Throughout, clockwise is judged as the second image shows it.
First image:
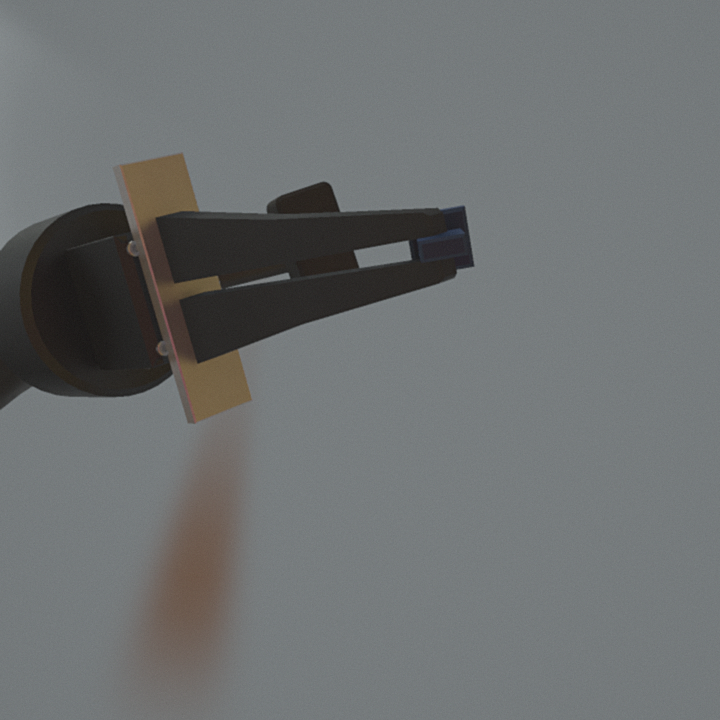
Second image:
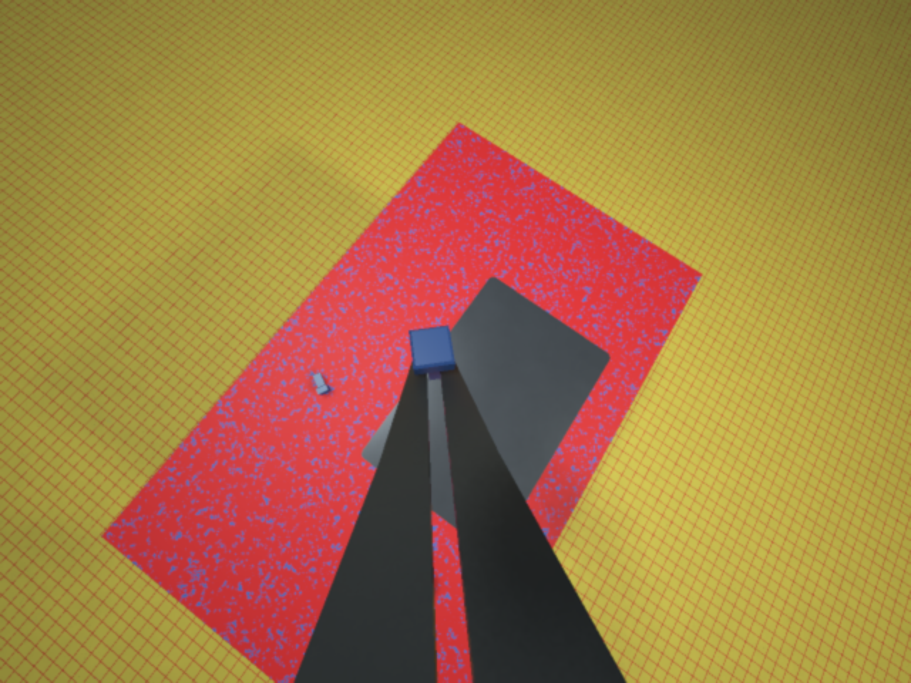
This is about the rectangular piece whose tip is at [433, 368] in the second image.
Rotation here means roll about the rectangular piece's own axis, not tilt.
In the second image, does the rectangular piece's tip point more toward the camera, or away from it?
away
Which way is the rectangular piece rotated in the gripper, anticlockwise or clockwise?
anticlockwise
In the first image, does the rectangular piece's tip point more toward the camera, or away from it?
toward
